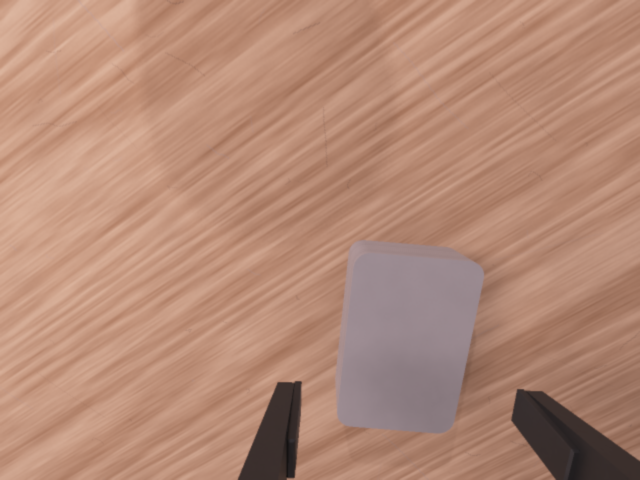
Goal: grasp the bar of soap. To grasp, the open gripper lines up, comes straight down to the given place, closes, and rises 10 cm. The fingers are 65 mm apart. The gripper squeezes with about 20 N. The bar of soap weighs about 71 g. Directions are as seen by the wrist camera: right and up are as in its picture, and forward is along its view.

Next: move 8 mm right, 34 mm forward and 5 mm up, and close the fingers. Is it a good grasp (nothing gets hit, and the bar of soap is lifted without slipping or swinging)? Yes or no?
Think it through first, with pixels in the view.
Open fingertips: [324, 344] and [480, 349]
Their height above the table: 20 mm
Way in: clear.
The fingers overlap it by 3 mm from their tips.
Width at the pads: 50 mm
Once gripped, the pads press on it head-on.
Weight: about 71 g
Center of mass: [399, 334], 1 mm horizontally from the middle of where it's gripped
The pads can hold that.
Answer: Yes

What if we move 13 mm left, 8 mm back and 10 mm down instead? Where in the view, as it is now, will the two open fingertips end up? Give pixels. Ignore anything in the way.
[253, 447] and [484, 455]

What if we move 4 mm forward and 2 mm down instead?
[302, 396] and [505, 404]
